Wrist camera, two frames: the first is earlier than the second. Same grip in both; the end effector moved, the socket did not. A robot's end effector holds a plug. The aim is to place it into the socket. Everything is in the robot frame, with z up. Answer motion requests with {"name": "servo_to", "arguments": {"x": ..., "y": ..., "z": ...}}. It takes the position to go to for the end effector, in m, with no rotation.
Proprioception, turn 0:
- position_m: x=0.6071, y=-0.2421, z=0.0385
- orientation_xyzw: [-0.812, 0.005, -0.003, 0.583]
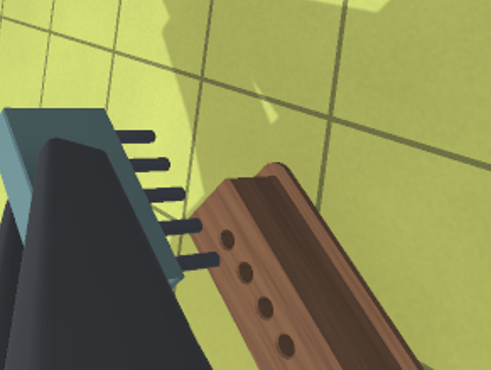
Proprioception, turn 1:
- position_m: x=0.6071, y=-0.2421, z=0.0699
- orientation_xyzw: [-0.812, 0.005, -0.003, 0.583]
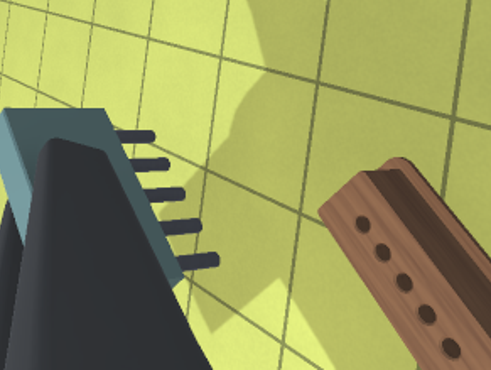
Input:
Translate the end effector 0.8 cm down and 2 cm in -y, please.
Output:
{"name": "servo_to", "arguments": {"x": 0.6071, "y": -0.2621, "z": 0.0619}}

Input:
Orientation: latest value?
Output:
[-0.812, 0.005, -0.003, 0.583]

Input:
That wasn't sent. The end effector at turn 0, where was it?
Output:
x=0.6071, y=-0.2421, z=0.0385
